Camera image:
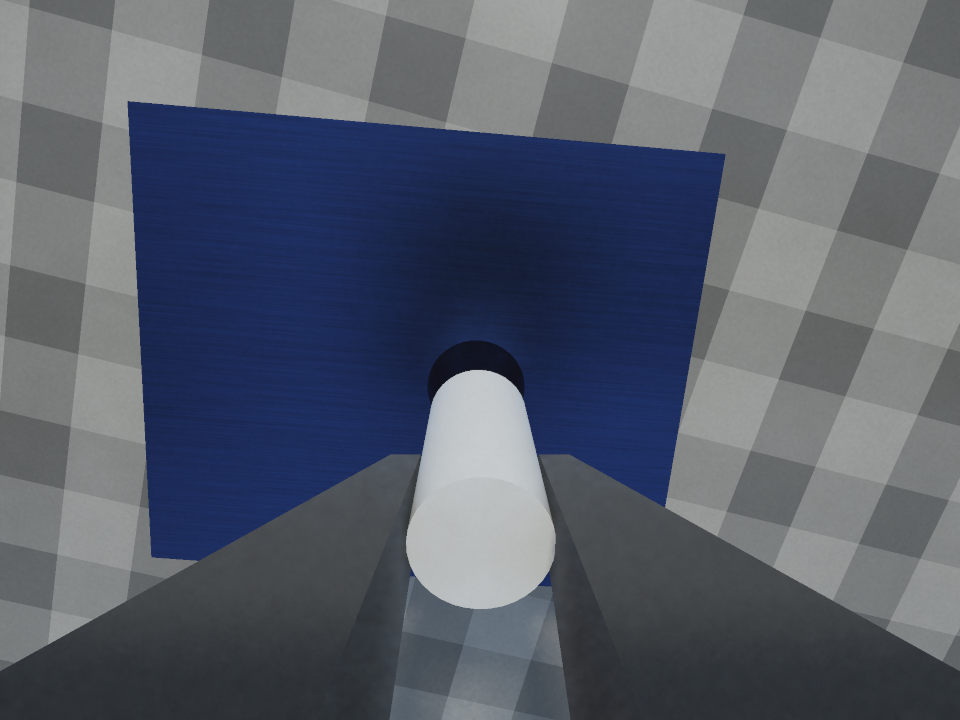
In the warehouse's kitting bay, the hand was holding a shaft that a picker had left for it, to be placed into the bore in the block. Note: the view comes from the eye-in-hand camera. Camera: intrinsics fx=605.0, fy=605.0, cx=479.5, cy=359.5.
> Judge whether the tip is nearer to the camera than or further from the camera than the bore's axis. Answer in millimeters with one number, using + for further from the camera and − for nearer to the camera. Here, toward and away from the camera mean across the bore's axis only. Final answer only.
+3
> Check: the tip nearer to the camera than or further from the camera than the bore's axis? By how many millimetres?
3 mm further
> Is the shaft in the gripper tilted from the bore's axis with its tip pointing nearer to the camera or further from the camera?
nearer
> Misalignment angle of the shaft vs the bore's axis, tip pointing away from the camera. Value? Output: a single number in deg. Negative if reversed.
-2
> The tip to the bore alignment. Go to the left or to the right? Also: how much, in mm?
0 mm
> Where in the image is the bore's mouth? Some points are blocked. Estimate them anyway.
(476,387)
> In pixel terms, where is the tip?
(478,415)
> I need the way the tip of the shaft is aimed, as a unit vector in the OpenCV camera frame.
[-0.01, -0.27, 0.96]
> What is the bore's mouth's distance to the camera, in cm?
10.8 cm
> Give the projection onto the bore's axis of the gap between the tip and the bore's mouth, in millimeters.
5
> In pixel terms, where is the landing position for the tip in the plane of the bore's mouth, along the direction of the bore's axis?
(478,405)
